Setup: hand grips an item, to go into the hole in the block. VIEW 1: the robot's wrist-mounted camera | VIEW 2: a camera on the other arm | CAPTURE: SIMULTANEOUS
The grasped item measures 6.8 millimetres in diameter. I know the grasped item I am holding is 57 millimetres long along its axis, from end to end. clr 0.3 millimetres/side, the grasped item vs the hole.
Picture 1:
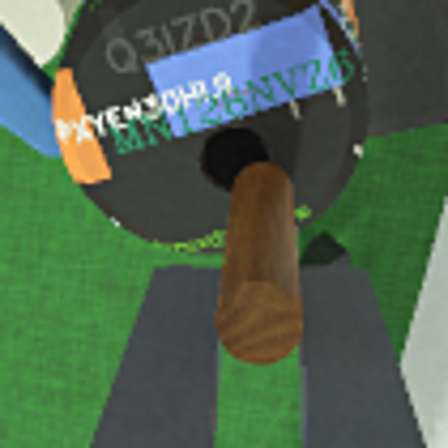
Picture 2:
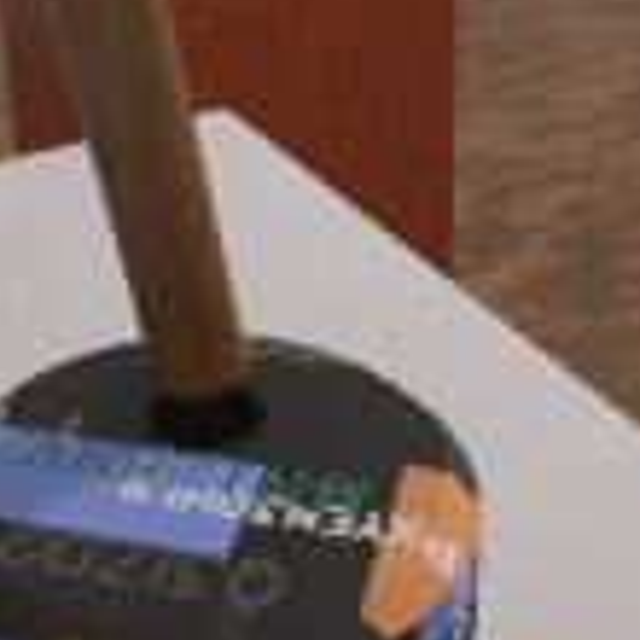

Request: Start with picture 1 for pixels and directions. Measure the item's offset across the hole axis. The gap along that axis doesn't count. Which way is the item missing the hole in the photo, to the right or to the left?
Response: It's missing it to the right.

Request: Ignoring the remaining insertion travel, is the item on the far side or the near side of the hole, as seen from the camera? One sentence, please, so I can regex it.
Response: It is on the far side.

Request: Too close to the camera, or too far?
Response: Too far.

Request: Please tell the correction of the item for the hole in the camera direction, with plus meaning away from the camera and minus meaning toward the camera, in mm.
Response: -3.5 mm

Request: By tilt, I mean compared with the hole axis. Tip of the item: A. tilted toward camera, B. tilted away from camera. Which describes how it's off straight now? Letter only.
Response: B
